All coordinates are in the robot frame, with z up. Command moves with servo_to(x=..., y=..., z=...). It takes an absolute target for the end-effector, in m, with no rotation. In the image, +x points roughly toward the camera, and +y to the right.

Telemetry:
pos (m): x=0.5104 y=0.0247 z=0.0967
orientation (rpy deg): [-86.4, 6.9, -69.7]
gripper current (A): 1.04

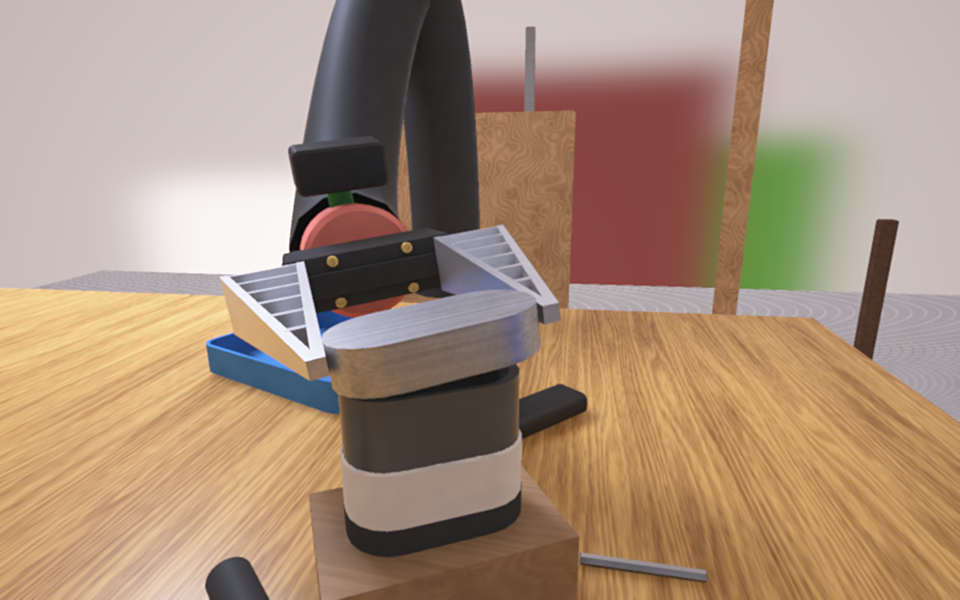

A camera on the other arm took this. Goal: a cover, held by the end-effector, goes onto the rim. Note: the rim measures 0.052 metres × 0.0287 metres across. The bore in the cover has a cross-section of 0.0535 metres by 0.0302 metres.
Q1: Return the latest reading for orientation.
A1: [-86.4, 6.9, -69.7]

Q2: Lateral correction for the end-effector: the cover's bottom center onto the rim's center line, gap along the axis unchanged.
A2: servo_to(x=0.5057, y=0.0219, z=0.0967)
